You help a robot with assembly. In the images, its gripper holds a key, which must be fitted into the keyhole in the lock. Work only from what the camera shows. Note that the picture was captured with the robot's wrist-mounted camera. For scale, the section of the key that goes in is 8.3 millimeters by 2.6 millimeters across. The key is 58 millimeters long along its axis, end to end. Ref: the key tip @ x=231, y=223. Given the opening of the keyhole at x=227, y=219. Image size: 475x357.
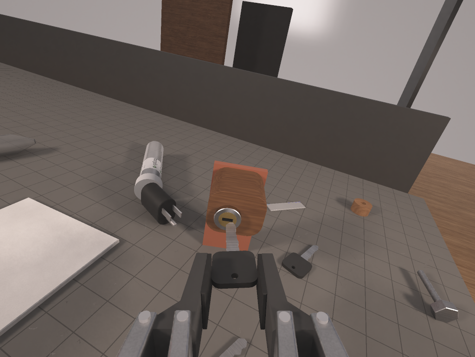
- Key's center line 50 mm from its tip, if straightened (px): x=227, y=278

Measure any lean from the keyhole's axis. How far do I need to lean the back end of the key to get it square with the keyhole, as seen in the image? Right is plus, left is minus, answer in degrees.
-4°

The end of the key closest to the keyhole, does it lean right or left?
It leans left.

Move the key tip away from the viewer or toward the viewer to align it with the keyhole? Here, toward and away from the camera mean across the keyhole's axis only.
Away
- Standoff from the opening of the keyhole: 6.6 mm
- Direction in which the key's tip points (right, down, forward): [-0.06, -0.40, 0.91]

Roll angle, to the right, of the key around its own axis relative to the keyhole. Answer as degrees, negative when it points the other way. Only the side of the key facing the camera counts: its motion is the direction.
-9
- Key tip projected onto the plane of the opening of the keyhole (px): x=231, y=218

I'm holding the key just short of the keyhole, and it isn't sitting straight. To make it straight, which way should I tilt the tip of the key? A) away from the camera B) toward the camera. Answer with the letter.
B

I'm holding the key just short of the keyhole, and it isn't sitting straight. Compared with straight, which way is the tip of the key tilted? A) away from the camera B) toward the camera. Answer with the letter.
A
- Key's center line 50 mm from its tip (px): x=234, y=274
